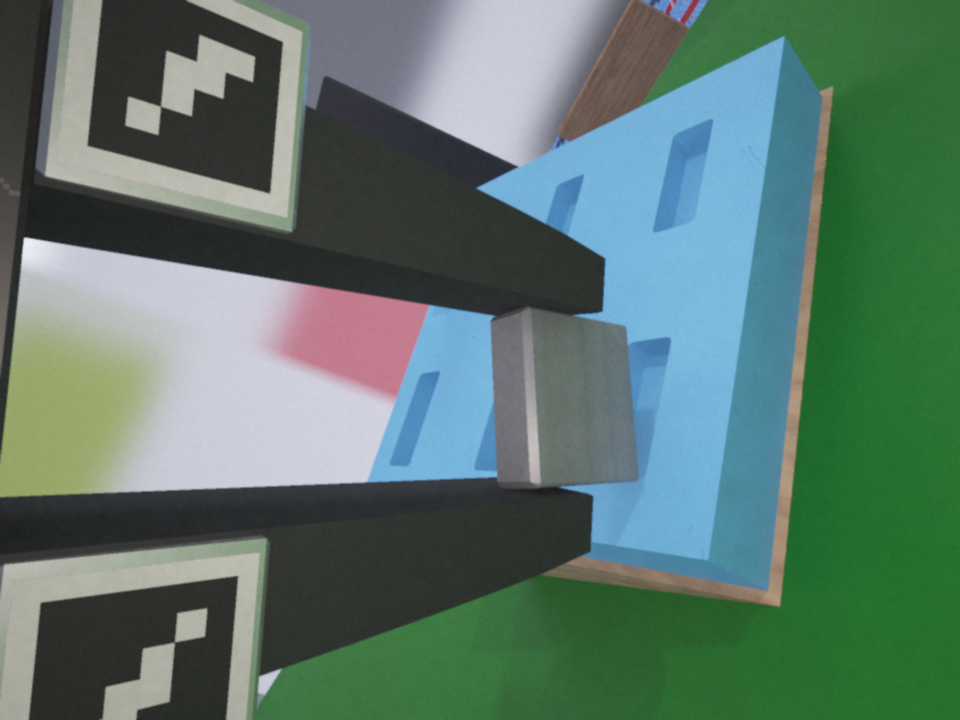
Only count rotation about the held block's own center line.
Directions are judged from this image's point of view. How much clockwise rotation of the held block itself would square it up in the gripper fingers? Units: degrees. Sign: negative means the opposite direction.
9.0
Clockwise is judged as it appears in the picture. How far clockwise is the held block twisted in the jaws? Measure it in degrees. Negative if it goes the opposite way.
-9.0
